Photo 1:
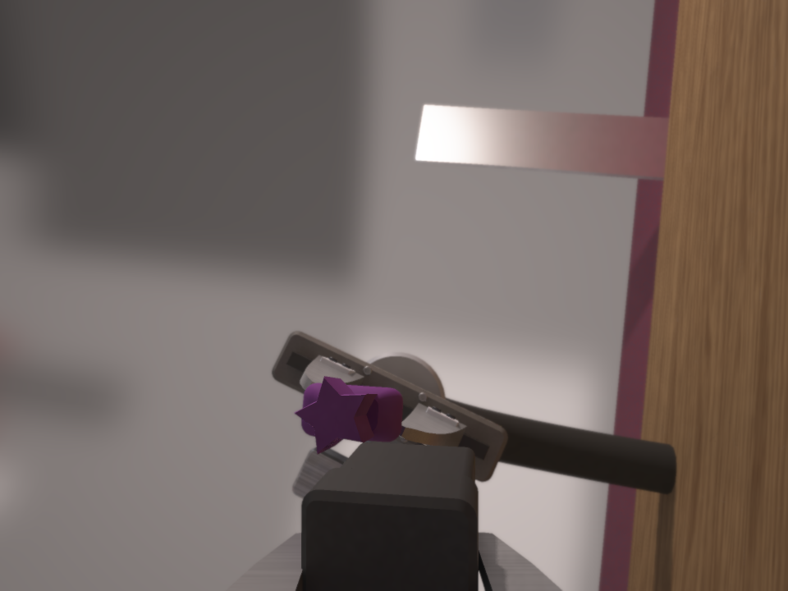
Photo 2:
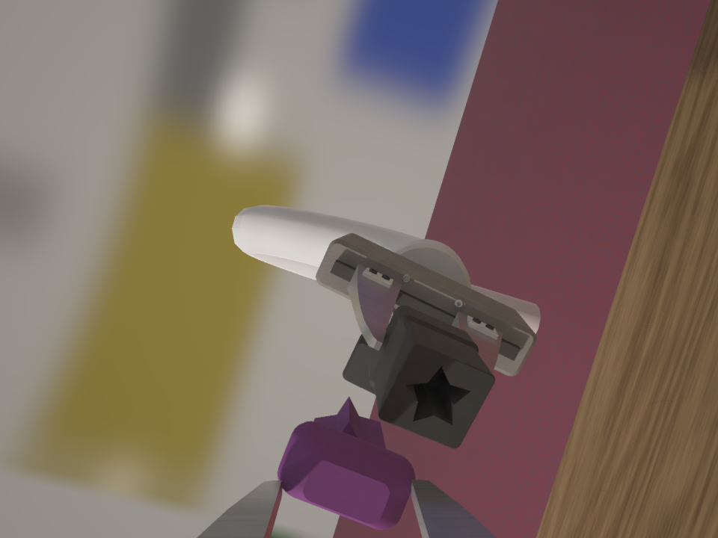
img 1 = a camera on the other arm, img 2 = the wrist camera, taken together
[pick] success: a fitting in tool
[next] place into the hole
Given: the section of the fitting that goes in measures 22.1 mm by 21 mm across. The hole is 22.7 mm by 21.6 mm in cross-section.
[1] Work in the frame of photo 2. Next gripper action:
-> Tilt the fitting's rear end 11° away from the viewer, pivoting on its tip. Roll it 2° clockwise, as seen from its rear end. Move the fitting 32.0 mm to the right and 3.0 mm toward the viewer. Then guide it straight in.
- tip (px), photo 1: (332, 415)
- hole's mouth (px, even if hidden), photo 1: (415, 501)
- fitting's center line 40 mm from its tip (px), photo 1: (354, 411)
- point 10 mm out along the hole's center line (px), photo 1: (420, 488)
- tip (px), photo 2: (346, 429)
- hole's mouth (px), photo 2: (436, 398)
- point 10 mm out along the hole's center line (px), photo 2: (442, 412)
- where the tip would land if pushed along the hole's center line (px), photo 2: (346, 423)
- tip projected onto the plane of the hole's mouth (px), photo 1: (327, 419)
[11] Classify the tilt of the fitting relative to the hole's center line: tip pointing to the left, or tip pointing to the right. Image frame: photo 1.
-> right
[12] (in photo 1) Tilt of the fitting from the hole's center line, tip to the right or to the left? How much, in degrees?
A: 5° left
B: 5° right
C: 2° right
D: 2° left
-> B
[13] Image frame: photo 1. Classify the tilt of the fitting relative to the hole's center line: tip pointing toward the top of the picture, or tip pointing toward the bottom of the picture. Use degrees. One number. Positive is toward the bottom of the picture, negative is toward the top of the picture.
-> -10
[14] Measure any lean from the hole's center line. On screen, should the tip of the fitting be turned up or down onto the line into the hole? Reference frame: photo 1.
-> down
